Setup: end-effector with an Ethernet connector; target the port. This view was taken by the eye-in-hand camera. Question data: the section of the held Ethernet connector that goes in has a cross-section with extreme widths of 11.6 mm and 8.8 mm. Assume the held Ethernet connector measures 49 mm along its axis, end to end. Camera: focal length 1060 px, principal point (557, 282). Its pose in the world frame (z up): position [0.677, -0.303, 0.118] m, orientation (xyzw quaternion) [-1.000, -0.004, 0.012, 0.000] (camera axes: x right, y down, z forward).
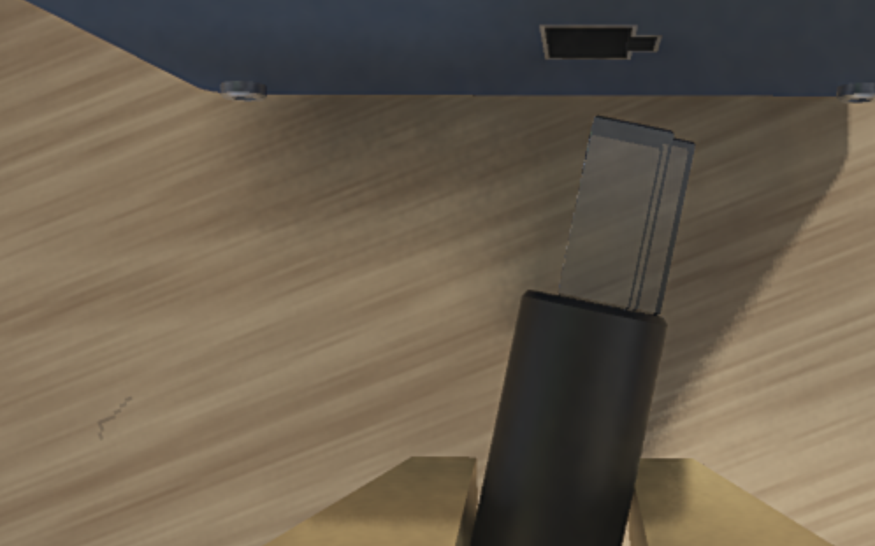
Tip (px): (629, 132)
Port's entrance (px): (588, 43)
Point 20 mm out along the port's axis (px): (586, 278)
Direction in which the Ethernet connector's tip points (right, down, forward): [0.20, -0.98, 0.01]
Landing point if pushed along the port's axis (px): (630, 47)

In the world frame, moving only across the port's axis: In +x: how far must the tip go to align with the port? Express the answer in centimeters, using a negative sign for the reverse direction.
-0.37

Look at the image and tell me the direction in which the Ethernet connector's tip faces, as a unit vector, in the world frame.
[0.20, 0.98, -0.01]

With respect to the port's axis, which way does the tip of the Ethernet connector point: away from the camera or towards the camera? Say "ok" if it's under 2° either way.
ok

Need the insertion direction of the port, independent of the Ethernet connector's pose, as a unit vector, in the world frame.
[0.00, 1.00, 0.00]

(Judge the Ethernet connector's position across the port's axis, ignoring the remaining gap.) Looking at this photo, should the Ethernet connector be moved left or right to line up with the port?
It should be moved left.

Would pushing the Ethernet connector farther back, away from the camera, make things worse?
Yes

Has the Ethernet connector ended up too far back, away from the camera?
Yes

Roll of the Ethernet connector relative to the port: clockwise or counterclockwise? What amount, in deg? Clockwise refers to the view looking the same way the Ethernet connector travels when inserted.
2° clockwise
